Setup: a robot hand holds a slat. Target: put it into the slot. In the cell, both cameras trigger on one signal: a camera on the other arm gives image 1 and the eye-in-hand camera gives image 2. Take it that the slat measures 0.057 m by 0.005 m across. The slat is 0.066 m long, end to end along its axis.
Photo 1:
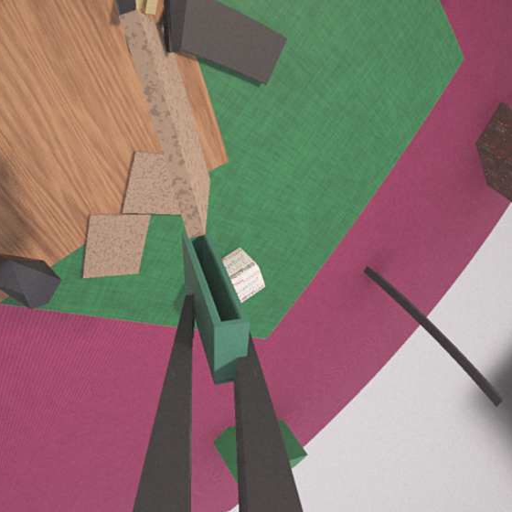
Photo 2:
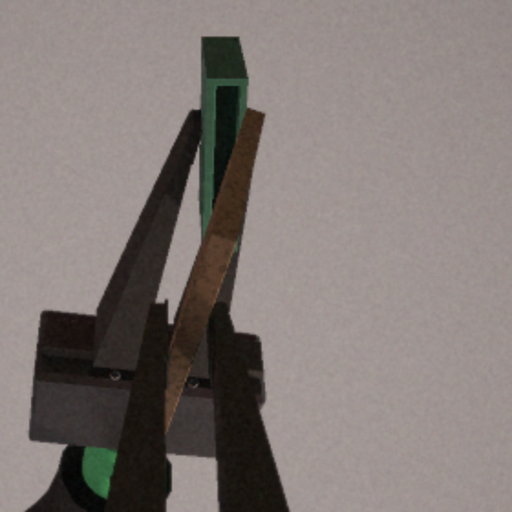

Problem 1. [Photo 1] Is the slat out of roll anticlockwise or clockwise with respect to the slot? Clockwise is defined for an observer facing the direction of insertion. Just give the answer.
Clockwise

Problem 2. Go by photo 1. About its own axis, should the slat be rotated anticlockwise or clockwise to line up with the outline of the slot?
Anticlockwise

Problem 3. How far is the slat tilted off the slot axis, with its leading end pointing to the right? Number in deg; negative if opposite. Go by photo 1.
13

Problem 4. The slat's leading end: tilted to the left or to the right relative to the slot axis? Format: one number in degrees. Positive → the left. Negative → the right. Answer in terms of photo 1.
-13

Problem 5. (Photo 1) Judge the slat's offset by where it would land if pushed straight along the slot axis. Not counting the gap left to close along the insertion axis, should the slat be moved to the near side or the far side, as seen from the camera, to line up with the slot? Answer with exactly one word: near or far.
near

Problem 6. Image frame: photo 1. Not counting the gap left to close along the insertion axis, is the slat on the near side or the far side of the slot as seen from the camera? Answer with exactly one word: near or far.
far

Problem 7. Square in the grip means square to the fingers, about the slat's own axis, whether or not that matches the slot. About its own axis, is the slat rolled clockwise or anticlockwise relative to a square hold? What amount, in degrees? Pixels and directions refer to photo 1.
Clockwise, 15°

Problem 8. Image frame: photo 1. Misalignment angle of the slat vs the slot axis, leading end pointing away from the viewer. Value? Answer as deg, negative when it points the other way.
-6

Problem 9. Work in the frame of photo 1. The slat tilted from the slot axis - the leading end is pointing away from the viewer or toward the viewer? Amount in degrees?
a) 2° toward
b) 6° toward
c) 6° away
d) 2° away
b

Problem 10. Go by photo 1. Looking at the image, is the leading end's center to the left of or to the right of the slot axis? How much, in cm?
Left, 0.27 cm

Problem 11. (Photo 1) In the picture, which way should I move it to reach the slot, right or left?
right

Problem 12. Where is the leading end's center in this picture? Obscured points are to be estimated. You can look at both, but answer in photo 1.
[201, 203]

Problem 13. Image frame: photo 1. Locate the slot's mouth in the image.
[210, 268]

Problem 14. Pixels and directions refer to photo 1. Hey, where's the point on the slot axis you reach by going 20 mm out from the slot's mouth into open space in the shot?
[209, 222]

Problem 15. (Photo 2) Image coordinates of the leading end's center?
[225, 201]

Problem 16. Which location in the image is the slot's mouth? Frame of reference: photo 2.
[223, 171]

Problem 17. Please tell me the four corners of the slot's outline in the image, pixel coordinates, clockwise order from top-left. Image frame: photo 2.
[216, 87], [238, 87], [229, 244], [210, 244]

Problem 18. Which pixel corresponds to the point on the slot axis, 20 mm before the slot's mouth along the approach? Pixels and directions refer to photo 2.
[228, 210]

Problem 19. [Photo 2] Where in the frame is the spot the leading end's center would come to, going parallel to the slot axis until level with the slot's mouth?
[219, 153]

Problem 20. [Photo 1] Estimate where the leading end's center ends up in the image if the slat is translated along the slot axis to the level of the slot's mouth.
[202, 260]

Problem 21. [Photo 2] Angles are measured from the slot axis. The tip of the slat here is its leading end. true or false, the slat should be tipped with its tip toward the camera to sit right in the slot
true

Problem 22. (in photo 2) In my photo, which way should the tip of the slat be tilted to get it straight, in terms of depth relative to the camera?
Toward the camera
